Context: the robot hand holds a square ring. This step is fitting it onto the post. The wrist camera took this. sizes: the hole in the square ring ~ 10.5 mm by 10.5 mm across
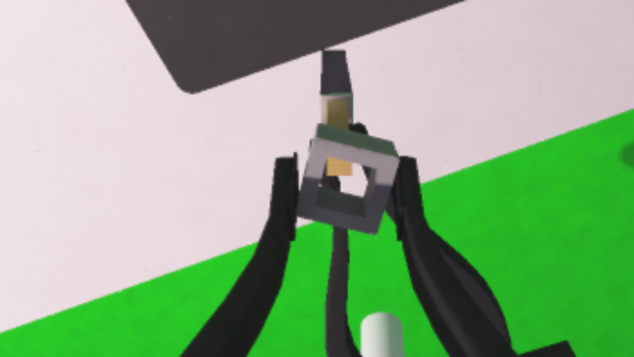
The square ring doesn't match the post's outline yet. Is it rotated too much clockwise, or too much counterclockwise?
It's rotated too much clockwise.

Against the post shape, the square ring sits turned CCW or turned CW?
CW

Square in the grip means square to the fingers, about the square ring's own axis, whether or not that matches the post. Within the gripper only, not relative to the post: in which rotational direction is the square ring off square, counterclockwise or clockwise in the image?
Clockwise

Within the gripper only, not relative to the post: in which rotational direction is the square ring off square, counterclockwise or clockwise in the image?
Clockwise

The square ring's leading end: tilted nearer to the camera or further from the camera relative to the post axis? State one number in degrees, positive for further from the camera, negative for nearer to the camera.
0

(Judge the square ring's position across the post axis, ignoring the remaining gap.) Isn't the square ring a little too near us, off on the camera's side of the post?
Yes

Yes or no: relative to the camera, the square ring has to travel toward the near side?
No
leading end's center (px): (345, 168)
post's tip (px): (339, 163)
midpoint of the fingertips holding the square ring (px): (345, 168)
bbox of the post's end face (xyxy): [326, 150, 352, 175]
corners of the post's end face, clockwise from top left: (326, 150), (352, 150), (352, 175), (326, 175)
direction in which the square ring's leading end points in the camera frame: [0.00, -0.28, 0.96]
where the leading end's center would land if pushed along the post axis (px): (342, 133)
